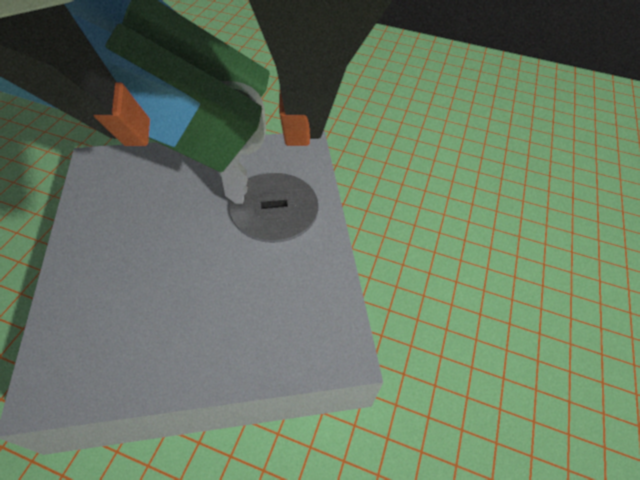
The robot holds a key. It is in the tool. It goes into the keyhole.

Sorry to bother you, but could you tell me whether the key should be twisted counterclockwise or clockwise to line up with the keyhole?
Counterclockwise
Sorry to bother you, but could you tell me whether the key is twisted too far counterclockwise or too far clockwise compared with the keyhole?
Clockwise
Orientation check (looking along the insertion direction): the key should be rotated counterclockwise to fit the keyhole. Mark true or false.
True
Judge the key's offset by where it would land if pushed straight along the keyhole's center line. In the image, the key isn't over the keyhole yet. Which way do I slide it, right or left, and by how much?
Right, 10.9 mm
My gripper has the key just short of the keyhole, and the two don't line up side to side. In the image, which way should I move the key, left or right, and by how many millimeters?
Right, 10.9 mm
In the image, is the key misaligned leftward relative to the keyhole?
Yes
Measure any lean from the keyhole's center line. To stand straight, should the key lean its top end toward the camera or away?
toward
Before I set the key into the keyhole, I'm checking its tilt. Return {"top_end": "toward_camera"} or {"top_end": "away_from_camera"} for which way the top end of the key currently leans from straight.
{"top_end": "away_from_camera"}
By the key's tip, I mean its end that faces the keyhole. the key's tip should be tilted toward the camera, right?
no
